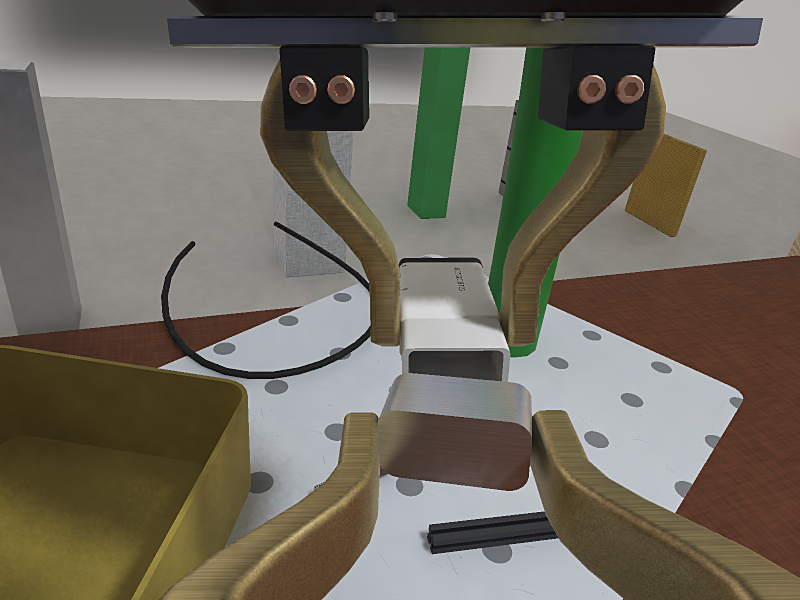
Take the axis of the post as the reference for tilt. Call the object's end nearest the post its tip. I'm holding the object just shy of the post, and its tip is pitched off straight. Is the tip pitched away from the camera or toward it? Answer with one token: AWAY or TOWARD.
AWAY

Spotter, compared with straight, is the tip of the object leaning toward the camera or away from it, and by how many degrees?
Away from the camera, 2°

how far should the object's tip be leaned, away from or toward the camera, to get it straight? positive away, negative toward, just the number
-2°

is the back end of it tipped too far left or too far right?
left

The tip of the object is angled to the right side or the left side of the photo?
It is angled to the right side.

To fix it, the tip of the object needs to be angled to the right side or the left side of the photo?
It needs to be angled to the left side.

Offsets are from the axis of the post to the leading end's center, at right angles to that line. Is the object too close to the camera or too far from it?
Too far

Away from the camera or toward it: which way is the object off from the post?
away

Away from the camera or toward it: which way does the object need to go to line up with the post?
toward
